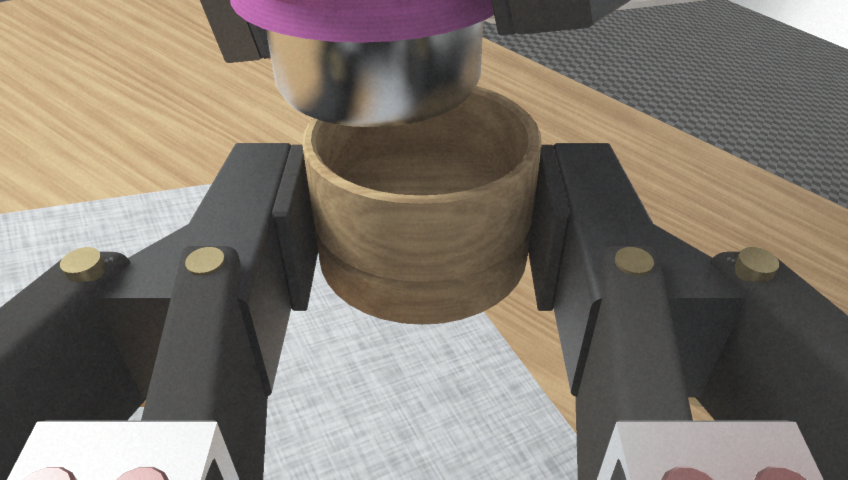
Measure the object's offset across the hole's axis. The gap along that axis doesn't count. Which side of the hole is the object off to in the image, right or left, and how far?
Left, 6.4 mm

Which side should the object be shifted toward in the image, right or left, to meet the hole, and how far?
Right, 6.4 mm

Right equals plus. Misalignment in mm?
-6.4 mm

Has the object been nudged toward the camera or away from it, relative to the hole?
Away from it

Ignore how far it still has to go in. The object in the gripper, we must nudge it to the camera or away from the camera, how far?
To the camera, 2.7 mm.

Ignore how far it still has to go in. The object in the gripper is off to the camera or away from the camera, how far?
Away from the camera, 2.7 mm.
